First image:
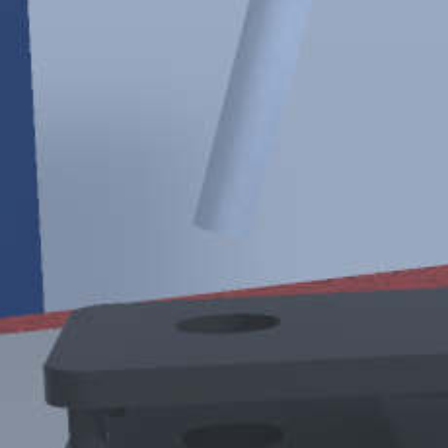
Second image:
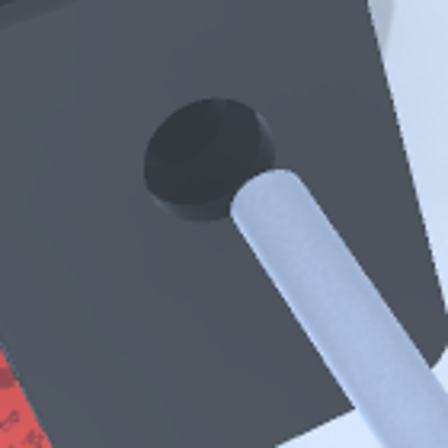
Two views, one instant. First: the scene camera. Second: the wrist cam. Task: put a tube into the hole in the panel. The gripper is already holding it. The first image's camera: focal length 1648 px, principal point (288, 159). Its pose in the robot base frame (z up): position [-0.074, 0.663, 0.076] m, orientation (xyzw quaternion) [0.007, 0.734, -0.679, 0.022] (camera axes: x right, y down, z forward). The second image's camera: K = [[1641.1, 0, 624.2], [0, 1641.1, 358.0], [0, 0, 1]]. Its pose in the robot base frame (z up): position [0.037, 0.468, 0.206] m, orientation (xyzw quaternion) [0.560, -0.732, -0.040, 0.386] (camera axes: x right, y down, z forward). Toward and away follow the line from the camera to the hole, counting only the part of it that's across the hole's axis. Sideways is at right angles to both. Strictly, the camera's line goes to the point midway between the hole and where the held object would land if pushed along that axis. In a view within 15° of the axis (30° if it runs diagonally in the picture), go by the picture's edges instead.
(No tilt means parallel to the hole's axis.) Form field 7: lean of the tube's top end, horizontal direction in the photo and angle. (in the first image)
Right, 17°
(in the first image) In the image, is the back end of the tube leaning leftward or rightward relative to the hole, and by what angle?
Rightward, 17°
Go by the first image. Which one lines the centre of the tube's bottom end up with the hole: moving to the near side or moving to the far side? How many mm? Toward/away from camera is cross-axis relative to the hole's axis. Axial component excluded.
near side, 2.0 mm
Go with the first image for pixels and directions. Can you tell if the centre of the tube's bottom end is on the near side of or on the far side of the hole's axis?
far side
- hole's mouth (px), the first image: (227, 323)
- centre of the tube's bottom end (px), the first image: (221, 230)
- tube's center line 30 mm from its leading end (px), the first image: (273, 28)
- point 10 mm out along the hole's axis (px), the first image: (224, 254)
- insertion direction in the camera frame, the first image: [0.04, 1.00, 0.08]
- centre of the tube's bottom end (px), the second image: (267, 200)
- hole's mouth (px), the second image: (210, 161)
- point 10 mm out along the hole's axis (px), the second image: (240, 197)
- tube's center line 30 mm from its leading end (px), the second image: (392, 387)
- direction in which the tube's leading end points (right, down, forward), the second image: [-0.54, -0.69, 0.49]
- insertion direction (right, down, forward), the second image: [-0.52, -0.49, 0.70]
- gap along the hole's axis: 13.2 mm
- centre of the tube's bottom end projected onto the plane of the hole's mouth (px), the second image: (225, 152)
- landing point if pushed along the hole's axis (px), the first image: (225, 321)
